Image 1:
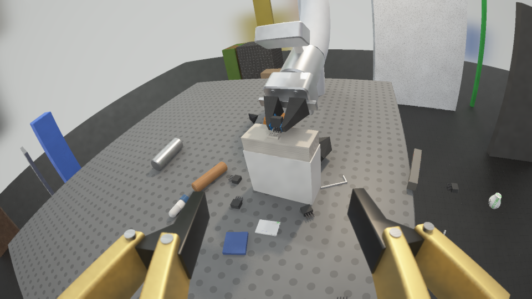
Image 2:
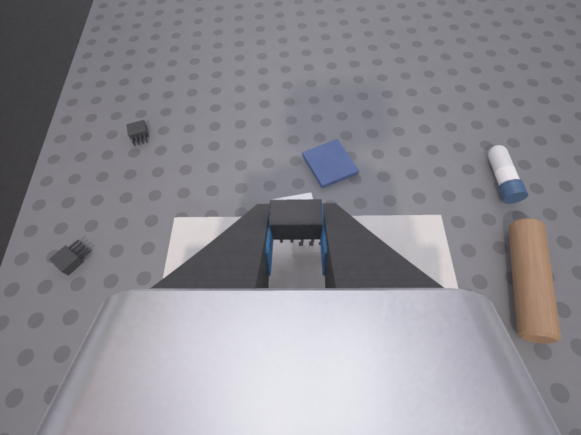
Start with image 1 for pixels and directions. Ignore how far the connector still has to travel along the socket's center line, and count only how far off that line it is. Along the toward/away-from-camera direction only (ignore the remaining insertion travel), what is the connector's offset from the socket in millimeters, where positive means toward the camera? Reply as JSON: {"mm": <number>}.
{"mm": 2}
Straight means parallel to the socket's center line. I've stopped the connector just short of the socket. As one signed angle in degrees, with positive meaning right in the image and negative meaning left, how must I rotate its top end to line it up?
-3°
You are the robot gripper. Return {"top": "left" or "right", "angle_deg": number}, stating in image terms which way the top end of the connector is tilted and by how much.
{"top": "right", "angle_deg": 3}
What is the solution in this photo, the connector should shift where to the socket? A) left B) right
A
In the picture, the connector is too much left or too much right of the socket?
Too much right
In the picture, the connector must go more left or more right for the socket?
More left
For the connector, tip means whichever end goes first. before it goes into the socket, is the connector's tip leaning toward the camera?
yes
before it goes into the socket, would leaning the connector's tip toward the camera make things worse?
yes
